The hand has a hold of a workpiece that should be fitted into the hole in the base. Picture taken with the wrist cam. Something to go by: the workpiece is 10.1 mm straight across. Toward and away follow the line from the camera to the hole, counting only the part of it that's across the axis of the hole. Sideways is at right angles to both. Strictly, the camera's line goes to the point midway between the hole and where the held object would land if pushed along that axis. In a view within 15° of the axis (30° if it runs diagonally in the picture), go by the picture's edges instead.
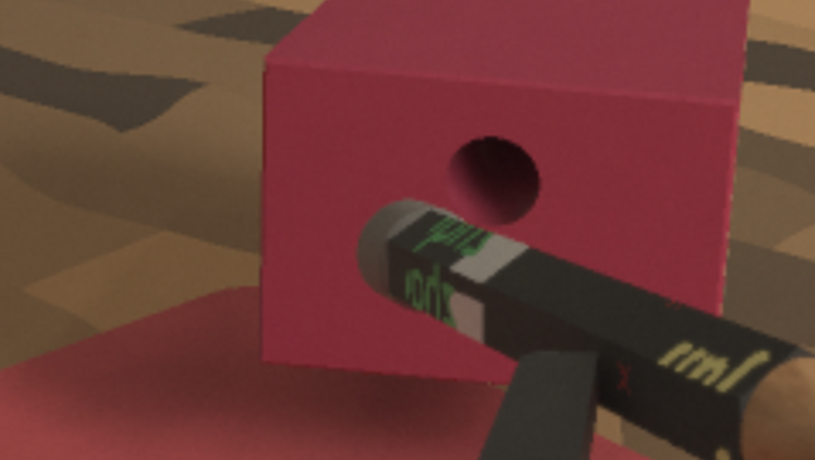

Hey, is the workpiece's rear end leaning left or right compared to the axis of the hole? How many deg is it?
right, 22°
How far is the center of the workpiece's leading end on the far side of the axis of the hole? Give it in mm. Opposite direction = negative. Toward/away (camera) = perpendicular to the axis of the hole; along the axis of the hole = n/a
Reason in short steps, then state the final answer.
Leading end at [402, 248], hole at [492, 181]
Gap along the axis ≈ 29.5 mm
Pushed straight in, it lands at [459, 149]
Its miss has a component of 14.2 px closer to the camera
Scale that way ≈ 7.86 px/mm
Offset = 14.2 / 7.86 = 1.8 mm
Answer: -1.8
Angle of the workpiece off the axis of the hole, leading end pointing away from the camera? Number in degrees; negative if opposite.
28
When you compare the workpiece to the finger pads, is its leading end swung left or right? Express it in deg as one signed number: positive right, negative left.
-30
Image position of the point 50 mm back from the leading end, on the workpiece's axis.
[620, 346]
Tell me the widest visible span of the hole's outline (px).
95 px
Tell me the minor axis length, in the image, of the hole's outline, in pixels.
88 px
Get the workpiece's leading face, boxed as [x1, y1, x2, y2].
[363, 208, 440, 288]
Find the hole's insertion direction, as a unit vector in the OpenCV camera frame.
[0.03, -0.24, 0.97]
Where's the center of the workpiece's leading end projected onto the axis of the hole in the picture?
[441, 286]
